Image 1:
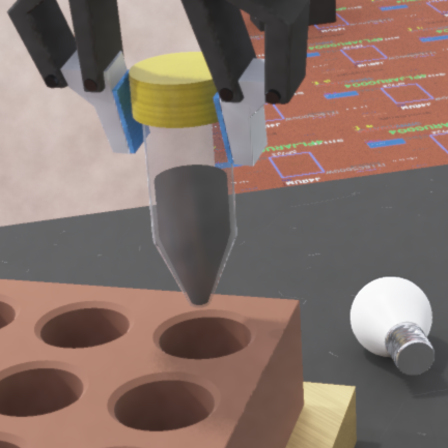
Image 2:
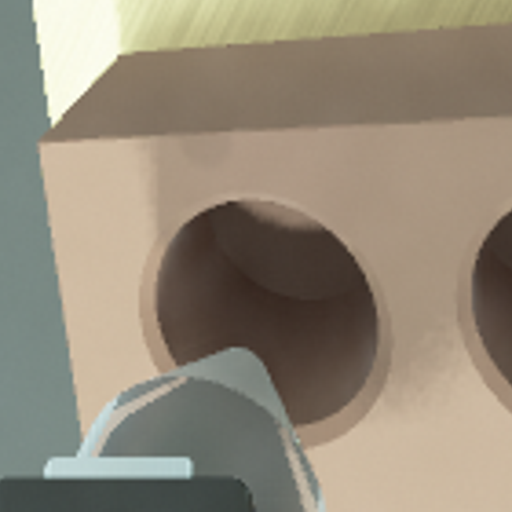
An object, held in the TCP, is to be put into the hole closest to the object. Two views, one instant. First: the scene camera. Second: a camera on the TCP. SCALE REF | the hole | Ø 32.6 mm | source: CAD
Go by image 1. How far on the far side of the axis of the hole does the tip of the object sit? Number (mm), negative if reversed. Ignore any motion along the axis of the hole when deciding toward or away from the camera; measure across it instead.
+1.4
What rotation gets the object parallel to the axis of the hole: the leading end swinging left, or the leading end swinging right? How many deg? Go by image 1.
0°
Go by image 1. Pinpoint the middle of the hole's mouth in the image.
[204, 333]
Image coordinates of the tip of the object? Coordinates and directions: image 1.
[199, 303]
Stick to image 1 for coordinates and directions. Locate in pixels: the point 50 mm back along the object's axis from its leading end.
[189, 169]
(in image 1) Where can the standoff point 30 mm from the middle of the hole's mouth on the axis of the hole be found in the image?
[198, 256]
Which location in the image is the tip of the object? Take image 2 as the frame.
[240, 374]
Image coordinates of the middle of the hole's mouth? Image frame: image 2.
[261, 320]
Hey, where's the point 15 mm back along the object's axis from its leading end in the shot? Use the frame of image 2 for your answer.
[218, 445]
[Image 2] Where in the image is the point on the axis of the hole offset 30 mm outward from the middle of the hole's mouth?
[219, 456]
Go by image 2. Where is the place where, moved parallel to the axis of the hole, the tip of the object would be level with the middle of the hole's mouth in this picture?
[255, 328]
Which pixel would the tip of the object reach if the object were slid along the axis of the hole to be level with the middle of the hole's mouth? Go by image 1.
[202, 331]
